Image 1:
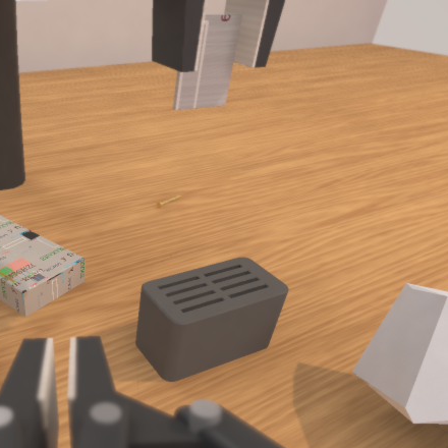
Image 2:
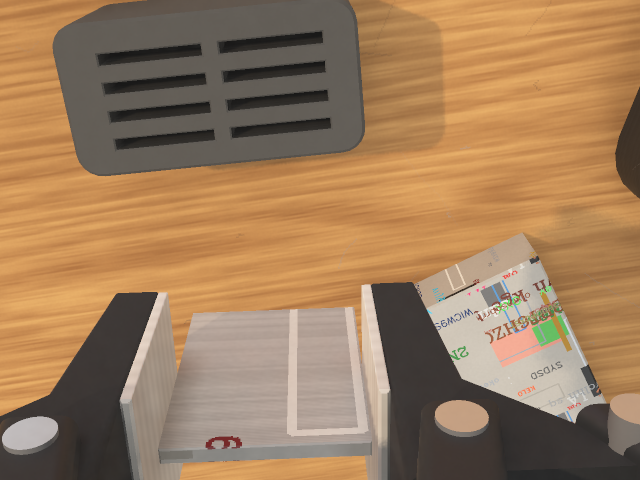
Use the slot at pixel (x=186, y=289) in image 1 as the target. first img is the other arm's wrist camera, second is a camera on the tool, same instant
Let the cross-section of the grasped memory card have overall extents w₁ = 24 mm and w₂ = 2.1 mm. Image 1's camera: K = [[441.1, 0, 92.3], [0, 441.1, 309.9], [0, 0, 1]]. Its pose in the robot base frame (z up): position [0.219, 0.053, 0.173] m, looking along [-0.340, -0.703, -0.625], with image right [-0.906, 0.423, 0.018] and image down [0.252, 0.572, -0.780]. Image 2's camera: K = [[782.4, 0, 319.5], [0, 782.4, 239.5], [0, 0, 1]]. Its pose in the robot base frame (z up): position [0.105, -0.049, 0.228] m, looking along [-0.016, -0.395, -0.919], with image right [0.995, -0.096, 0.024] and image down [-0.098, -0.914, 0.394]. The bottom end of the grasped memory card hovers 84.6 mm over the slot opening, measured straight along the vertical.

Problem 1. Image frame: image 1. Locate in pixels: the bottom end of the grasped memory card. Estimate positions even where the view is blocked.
(199, 107)

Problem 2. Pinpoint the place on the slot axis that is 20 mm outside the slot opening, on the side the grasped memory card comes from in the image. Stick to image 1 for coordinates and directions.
(192, 255)

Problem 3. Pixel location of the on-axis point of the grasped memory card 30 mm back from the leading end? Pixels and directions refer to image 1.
(212, 21)

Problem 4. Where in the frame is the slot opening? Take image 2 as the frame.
(277, 100)

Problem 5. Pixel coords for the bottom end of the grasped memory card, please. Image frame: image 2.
(274, 315)

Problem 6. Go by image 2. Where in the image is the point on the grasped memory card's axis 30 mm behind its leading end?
(266, 442)

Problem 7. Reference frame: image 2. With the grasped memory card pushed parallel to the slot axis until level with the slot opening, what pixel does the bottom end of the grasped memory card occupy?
(284, 151)

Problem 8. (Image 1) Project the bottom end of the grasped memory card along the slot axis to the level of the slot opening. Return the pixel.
(172, 276)

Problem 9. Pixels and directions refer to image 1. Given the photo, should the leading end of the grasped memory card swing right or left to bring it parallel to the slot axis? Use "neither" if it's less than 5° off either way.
neither

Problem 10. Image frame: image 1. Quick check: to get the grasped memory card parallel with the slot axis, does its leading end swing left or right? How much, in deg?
0°

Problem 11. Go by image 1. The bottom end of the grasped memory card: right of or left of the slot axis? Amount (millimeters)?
left, 8.2 mm

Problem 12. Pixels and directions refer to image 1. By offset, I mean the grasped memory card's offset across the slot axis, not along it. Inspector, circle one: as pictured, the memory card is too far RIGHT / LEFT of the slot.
Left

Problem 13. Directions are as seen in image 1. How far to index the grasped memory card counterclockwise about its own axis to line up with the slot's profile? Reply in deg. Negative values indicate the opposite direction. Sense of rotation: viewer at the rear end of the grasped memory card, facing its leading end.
4

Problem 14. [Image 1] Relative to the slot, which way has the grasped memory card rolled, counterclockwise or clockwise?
clockwise

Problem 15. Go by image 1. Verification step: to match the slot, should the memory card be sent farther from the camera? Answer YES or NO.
NO

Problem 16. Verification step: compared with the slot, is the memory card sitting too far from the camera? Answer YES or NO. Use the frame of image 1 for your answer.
YES

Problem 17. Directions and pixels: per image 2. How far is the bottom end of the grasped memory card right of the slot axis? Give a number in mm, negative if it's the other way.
2.6
